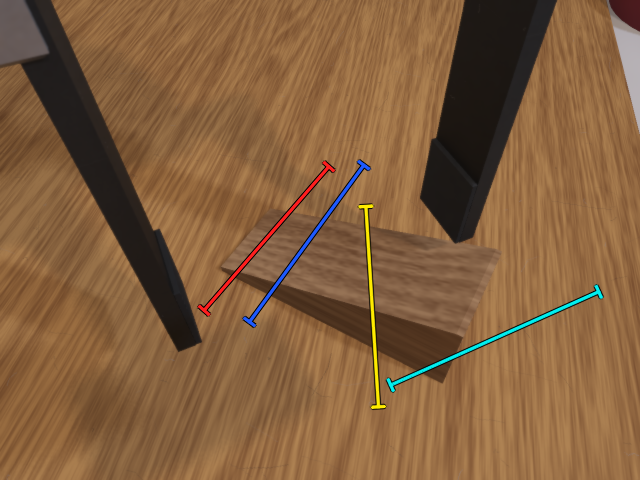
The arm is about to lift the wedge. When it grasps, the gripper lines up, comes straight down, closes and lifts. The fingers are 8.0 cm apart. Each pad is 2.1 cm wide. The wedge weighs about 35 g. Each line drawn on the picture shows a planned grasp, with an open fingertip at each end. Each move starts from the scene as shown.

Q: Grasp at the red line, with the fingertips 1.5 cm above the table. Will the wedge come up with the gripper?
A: No

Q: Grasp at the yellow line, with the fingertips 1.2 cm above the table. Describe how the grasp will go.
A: It's held firmly, and lifts cleanly.
